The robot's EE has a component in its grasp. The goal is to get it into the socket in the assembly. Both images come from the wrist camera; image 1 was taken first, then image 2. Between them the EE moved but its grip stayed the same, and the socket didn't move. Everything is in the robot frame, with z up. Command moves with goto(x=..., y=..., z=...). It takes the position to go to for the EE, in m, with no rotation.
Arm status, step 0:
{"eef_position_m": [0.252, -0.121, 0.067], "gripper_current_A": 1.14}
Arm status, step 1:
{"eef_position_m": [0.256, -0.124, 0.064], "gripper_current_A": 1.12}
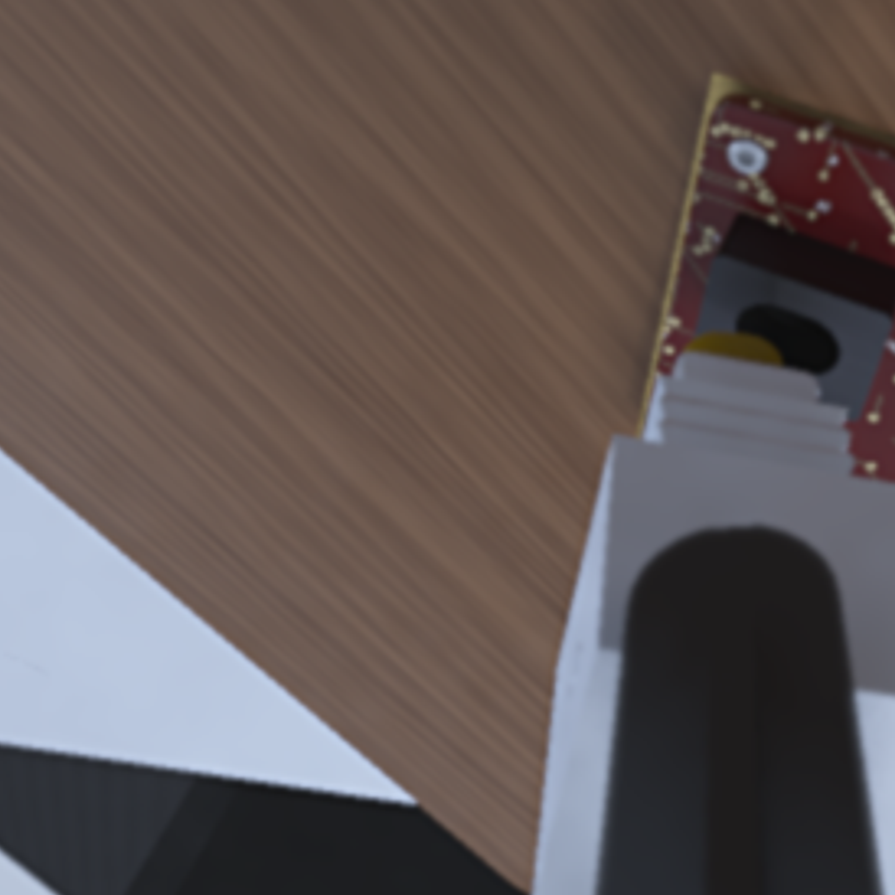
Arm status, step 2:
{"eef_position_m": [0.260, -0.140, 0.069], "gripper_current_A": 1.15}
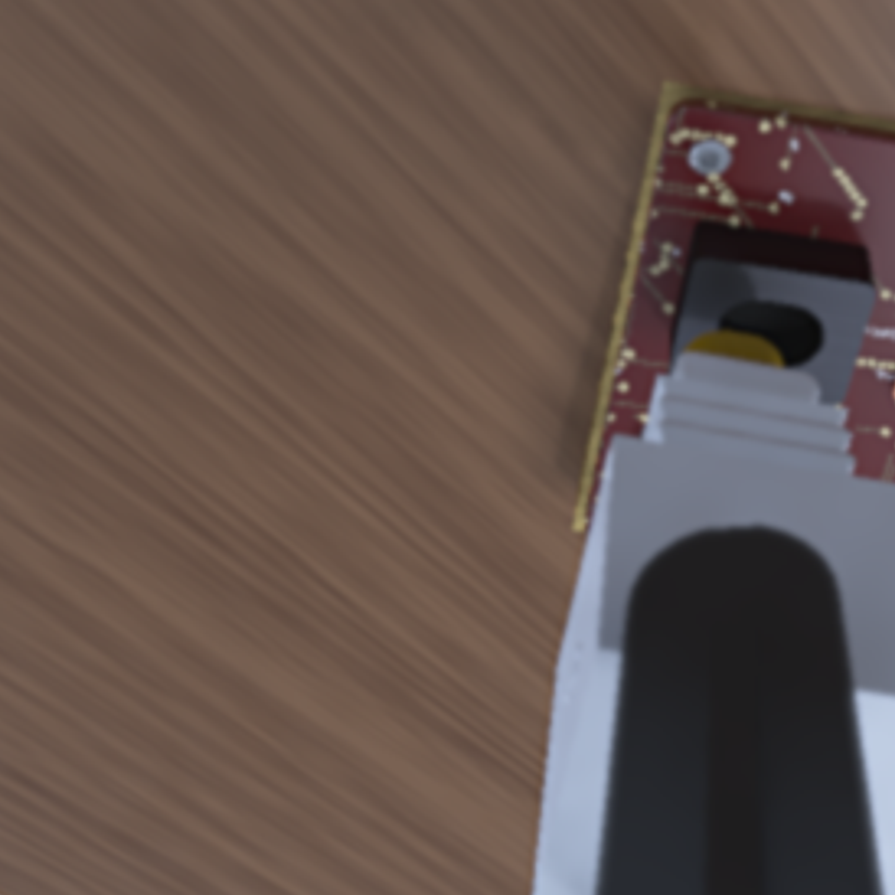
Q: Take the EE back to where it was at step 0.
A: goto(x=0.252, y=-0.121, z=0.067)
